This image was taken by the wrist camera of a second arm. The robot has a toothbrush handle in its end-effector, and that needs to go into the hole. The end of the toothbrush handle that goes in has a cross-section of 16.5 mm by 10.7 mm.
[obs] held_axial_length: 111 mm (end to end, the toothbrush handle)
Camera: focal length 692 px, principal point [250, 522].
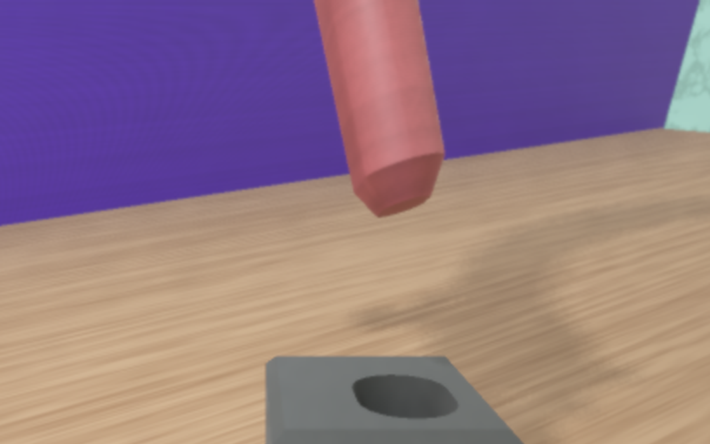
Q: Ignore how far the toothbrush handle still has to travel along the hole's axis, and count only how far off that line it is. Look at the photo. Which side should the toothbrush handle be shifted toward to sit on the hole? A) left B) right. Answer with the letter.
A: B
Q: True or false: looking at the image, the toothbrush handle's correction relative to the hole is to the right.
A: True
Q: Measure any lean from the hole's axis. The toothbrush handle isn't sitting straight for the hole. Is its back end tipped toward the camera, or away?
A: Away
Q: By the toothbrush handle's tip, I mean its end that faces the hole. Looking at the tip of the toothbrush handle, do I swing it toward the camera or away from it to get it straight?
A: Away
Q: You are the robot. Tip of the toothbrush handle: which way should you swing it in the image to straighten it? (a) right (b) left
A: b
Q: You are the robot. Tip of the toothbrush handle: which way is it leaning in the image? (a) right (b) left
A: a
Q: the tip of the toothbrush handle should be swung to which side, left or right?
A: left
